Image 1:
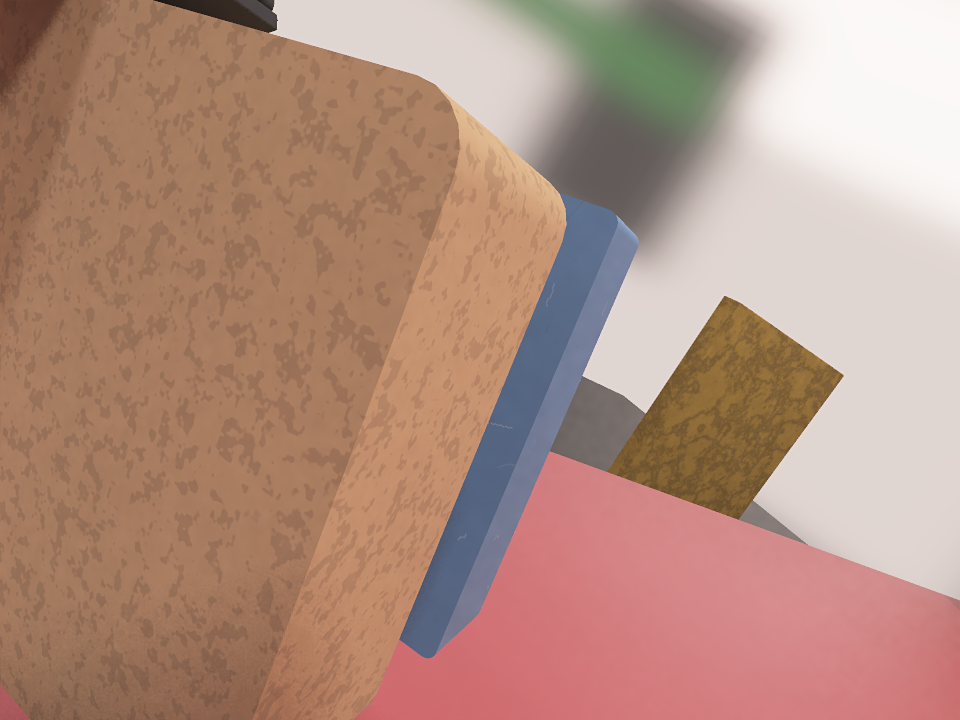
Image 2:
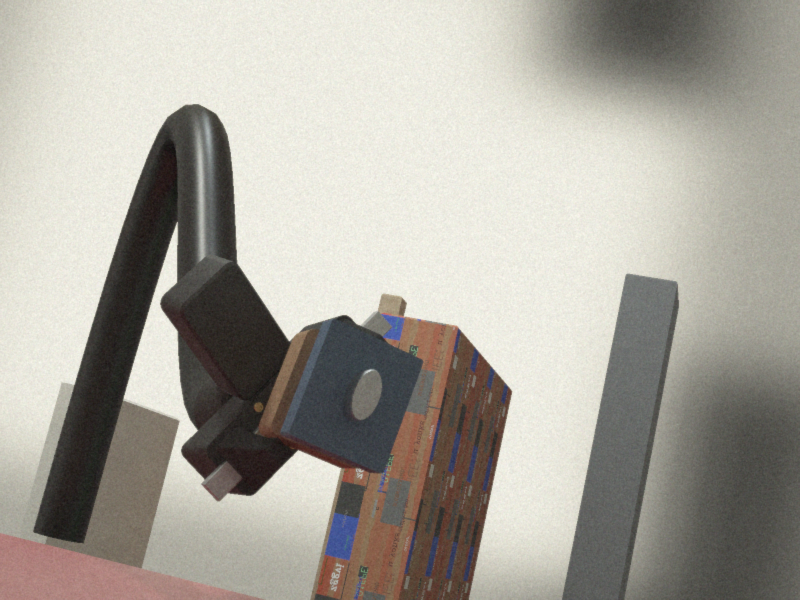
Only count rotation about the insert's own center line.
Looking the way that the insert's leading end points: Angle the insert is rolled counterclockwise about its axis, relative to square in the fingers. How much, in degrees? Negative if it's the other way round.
-24
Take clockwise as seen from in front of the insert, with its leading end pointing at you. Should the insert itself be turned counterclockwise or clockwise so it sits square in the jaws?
clockwise
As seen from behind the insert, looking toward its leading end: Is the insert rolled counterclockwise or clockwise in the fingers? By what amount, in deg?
clockwise, 24°
